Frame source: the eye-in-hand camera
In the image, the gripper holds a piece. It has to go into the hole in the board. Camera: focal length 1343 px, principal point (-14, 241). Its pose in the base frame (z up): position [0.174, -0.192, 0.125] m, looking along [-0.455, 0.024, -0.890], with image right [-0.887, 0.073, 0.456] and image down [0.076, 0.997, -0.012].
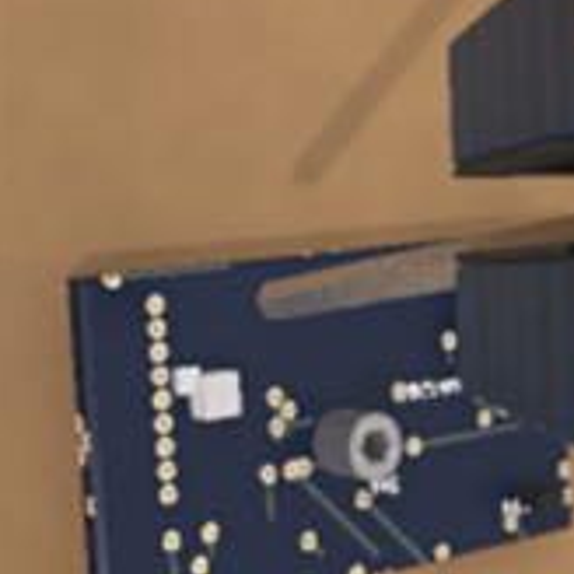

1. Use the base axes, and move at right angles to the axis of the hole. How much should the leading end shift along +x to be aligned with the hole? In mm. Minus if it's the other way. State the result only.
-18.1
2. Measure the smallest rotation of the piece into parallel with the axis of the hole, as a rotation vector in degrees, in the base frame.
[-9, -5, 0]
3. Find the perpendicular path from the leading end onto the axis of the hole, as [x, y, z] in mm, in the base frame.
[-18.1, 18.5, 0.0]
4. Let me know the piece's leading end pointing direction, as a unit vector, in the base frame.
[-0.08, 0.15, -0.99]
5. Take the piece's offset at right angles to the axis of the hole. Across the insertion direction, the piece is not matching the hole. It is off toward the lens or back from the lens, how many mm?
Toward the lens, 21.6 mm.
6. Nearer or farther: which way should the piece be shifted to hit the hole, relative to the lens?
Farther
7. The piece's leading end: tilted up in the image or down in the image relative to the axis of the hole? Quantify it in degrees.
Down, 7 degrees
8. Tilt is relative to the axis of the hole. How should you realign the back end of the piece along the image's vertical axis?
Tilt it down
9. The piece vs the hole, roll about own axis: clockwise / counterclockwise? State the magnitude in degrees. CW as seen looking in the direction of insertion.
Can't tell exactly from this view: somewhere between 16 degrees clockwise and 13 degrees counterclockwise. A closer look or another angle would help.
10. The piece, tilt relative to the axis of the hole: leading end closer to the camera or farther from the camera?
Farther
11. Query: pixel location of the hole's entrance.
(375, 447)
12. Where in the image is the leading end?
(272, 301)
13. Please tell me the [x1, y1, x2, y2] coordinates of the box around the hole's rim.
[361, 429, 389, 465]
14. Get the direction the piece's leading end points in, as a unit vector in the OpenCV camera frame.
[-0.36, 0.15, 0.92]
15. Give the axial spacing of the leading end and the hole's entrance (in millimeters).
6.1 mm
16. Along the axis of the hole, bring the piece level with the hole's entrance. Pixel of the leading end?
(235, 299)
